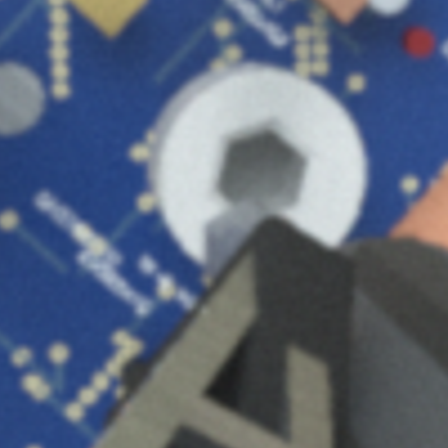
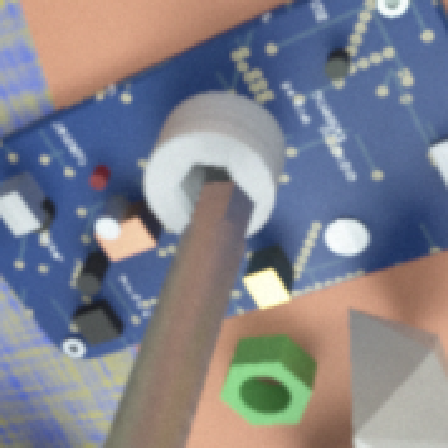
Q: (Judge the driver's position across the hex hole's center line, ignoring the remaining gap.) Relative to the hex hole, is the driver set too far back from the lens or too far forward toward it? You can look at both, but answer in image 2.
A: Too far forward toward the lens, 5.4 mm.

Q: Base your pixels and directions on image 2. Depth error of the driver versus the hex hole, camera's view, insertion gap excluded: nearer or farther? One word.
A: nearer

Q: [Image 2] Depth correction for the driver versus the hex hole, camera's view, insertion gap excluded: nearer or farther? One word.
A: farther

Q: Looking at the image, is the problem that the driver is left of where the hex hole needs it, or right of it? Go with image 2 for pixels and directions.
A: It's right of it.

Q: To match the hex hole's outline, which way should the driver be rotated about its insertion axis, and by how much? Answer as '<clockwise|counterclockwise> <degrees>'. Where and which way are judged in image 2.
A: clockwise 12

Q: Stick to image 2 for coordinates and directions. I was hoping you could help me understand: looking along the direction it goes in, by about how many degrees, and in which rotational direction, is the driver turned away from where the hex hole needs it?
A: 12° counterclockwise

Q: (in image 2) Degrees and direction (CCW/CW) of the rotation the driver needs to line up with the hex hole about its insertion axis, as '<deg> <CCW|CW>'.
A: 12 CW
